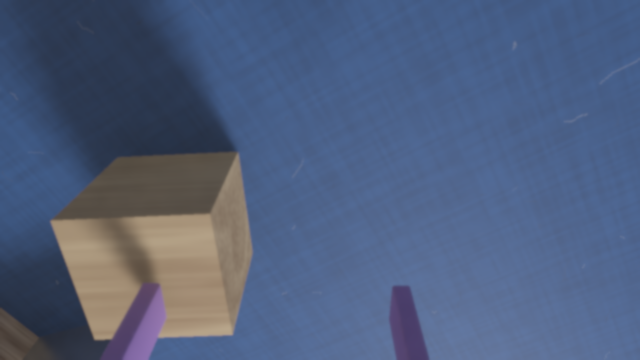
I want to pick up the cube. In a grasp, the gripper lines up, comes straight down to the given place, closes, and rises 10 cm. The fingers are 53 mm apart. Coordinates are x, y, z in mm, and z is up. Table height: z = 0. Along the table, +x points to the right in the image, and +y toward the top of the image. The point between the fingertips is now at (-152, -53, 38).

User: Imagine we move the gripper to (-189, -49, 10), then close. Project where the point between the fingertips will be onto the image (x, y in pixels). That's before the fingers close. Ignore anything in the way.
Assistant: (158, 222)

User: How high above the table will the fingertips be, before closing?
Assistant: 10 mm

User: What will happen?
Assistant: It's held firmly, and lifts cleanly.
